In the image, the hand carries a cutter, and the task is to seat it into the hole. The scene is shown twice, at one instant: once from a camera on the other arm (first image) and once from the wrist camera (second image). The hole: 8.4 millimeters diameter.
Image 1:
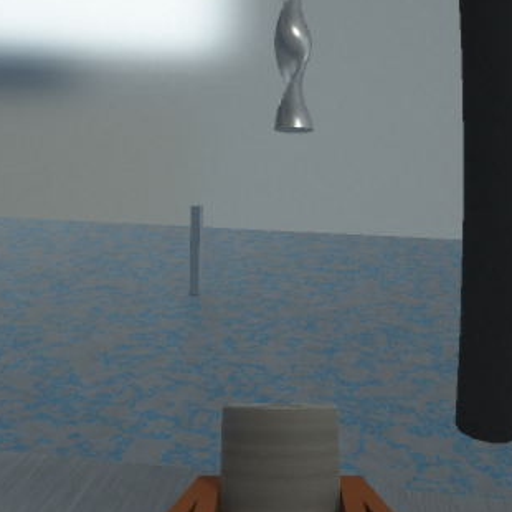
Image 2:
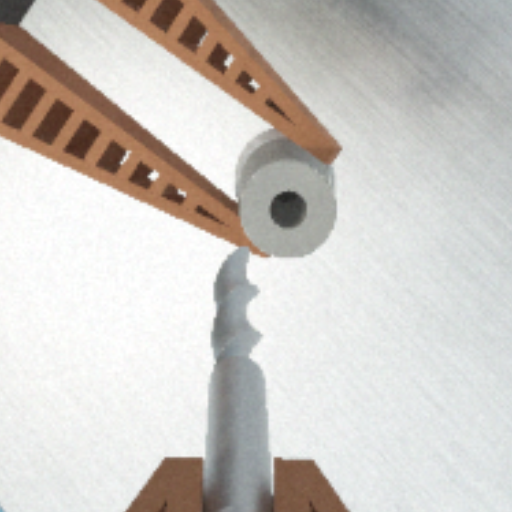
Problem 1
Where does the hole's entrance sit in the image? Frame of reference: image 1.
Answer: [280, 404]
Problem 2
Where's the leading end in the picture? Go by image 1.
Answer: [294, 130]
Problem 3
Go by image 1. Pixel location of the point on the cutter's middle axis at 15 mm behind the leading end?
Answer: [293, 61]
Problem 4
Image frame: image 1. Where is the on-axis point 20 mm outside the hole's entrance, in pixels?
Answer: [280, 296]
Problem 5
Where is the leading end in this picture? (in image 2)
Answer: [236, 265]
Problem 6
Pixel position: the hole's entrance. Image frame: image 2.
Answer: [288, 209]
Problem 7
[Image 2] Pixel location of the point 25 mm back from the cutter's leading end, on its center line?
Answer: [236, 317]
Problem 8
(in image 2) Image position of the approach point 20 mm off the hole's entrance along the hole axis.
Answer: [292, 236]
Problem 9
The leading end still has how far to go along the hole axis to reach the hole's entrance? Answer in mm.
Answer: 50.9 mm
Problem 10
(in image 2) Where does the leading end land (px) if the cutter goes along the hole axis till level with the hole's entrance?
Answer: [238, 191]
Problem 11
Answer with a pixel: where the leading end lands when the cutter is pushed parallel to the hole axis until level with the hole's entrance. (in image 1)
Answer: [296, 406]
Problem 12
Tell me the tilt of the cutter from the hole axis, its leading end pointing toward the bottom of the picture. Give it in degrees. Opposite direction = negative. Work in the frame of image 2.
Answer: 0
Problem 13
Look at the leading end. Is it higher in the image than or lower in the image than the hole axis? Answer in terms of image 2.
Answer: Higher
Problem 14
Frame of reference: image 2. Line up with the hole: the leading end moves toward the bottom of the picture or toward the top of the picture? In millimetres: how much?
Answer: Down, 4.1 mm
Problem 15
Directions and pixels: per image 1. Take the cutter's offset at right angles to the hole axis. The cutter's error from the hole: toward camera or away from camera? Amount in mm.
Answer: Toward camera, 11.6 mm.
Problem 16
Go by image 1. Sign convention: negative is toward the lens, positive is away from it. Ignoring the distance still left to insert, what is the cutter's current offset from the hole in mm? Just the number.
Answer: -11.6
